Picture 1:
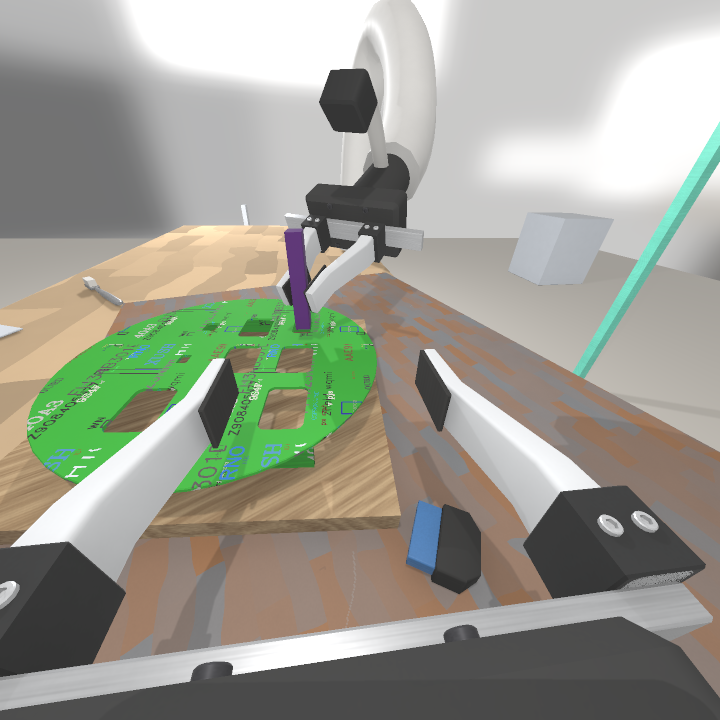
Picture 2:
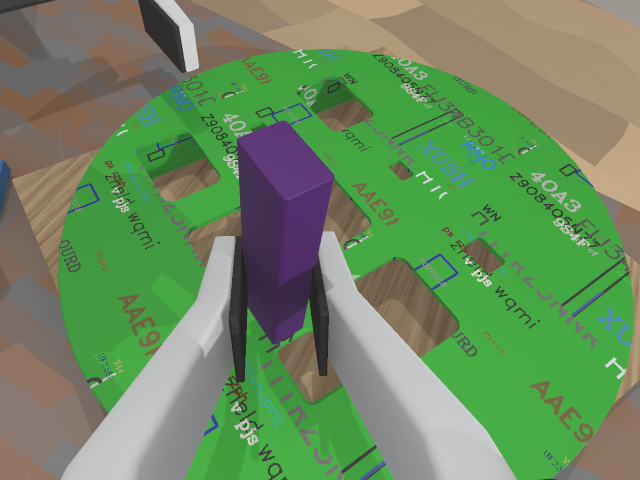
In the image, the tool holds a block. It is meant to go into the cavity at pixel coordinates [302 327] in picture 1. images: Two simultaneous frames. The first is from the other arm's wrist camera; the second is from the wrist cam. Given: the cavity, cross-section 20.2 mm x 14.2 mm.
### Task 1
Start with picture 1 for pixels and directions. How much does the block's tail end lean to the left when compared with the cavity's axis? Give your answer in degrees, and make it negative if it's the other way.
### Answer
1

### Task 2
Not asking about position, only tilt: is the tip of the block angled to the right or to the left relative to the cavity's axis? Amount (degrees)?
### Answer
Right, 1 degree

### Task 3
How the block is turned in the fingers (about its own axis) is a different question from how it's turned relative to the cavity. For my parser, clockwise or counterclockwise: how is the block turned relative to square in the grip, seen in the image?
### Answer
counterclockwise

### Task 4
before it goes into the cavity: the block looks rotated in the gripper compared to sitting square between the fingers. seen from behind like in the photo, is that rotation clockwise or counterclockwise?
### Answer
counterclockwise

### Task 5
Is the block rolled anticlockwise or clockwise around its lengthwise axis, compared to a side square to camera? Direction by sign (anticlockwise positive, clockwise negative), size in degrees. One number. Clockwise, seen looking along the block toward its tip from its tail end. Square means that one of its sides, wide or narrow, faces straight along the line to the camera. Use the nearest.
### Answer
-7

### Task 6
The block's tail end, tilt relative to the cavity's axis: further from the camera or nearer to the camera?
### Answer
Further

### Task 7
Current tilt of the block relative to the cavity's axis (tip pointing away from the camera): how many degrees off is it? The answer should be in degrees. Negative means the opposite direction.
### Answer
-2

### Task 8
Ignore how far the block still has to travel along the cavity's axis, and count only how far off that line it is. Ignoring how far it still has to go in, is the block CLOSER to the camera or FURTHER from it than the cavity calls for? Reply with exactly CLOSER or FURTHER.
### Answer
CLOSER
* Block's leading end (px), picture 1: (303, 324)
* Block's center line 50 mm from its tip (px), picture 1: (297, 260)
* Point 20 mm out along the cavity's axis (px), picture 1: (300, 305)
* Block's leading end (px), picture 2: (273, 314)
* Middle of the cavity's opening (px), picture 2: (310, 364)
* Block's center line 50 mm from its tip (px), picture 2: (280, 219)
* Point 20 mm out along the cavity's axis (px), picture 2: (315, 340)
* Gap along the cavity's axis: 10 mm
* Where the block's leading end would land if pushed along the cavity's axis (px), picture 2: (274, 327)
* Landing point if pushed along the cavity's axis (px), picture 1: (304, 336)

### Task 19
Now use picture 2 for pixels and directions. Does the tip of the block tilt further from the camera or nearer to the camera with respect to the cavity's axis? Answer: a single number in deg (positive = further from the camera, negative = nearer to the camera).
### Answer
1
